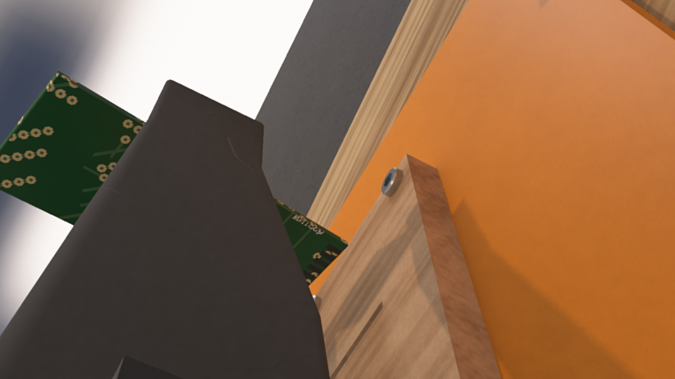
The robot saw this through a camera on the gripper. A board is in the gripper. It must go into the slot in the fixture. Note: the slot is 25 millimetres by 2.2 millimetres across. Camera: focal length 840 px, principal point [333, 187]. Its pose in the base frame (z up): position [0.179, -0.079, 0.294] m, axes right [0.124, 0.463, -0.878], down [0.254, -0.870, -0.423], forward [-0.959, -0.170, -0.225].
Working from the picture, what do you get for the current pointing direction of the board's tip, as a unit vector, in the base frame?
[-0.30, -0.15, -0.94]

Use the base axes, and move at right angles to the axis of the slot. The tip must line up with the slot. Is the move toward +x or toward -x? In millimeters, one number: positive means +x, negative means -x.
16.9

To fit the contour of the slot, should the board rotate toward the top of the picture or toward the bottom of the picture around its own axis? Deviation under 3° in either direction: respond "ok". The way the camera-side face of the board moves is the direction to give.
ok

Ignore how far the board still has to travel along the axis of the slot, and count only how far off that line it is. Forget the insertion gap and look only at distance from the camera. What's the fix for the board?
Move it toward the camera.

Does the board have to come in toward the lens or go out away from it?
in

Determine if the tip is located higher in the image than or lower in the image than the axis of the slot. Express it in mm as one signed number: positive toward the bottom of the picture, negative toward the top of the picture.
-9.3

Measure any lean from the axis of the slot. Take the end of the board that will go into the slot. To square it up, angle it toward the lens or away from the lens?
Toward the lens

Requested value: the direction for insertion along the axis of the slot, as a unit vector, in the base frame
[0.00, 0.00, -1.00]

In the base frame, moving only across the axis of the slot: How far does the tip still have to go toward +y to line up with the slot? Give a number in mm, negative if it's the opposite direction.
-4.2
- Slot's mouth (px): [350, 351]
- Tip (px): [309, 282]
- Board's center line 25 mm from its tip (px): [215, 232]

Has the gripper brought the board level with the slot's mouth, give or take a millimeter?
No
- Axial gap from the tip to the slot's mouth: 9.2 mm
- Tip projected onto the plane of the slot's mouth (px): [348, 300]
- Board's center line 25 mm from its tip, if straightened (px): [200, 234]
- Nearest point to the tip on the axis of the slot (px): [308, 333]
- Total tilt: 20°
